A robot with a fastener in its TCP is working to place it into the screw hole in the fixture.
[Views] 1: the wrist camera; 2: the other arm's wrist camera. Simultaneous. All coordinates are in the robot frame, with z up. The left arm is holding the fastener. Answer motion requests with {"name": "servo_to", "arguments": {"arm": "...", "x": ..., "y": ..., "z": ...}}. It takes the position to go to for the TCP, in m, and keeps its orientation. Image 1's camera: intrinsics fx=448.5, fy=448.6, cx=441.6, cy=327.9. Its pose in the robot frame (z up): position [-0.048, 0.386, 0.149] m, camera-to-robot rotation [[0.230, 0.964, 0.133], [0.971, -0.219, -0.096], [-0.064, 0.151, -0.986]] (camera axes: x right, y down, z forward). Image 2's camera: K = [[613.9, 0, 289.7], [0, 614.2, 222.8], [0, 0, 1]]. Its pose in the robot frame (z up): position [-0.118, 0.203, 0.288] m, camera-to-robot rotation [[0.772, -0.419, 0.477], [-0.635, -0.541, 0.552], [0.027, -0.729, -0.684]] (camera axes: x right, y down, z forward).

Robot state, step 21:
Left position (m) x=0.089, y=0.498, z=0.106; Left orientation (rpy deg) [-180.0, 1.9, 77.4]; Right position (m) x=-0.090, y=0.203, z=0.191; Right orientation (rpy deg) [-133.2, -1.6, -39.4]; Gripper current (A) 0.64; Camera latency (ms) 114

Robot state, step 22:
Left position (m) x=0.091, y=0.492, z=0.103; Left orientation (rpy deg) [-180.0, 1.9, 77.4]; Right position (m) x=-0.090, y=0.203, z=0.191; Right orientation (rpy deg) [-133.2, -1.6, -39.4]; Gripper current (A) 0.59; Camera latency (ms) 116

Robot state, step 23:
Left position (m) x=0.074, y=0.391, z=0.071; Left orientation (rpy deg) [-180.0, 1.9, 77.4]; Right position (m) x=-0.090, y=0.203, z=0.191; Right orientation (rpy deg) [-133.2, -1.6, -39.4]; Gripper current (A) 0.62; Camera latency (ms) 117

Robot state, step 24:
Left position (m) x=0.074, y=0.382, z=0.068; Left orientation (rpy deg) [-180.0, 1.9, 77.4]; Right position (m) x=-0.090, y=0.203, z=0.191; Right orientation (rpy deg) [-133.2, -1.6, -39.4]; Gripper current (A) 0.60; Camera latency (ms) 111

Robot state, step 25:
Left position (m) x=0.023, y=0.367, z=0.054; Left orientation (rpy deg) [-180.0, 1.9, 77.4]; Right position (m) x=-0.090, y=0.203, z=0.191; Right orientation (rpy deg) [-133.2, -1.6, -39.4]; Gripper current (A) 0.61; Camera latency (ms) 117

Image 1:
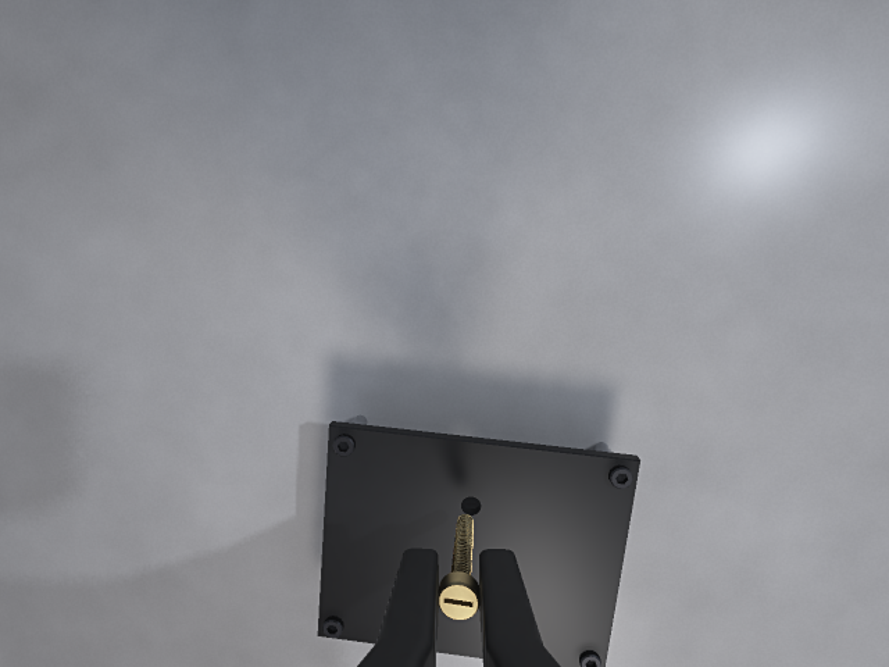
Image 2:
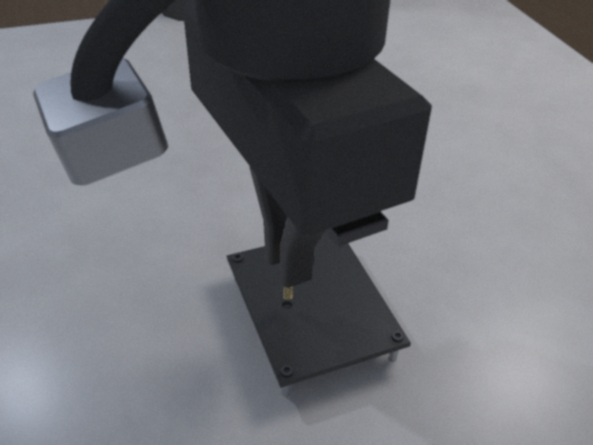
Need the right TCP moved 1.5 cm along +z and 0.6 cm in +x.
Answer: {"name": "servo_to", "arguments": {"arm": "right", "x": -0.084, "y": 0.203, "z": 0.206}}
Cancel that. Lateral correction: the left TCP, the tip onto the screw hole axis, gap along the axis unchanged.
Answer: {"name": "servo_to", "arguments": {"arm": "left", "x": 0.024, "y": 0.368, "z": 0.054}}
